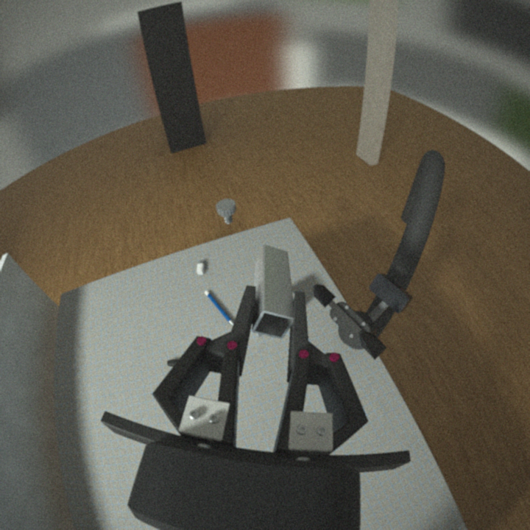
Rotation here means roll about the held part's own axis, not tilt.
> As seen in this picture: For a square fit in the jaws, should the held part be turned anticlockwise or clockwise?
anticlockwise
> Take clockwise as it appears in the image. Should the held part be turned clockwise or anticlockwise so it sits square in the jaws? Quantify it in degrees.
anticlockwise, 17°
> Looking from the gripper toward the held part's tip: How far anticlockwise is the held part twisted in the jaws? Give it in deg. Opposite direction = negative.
-17
